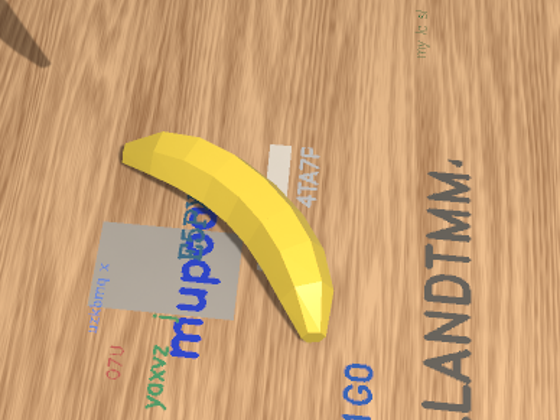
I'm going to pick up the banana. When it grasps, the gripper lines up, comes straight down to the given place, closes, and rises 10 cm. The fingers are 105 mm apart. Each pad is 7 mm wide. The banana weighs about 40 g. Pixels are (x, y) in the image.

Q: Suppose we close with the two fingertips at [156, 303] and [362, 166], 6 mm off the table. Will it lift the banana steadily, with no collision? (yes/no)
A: yes
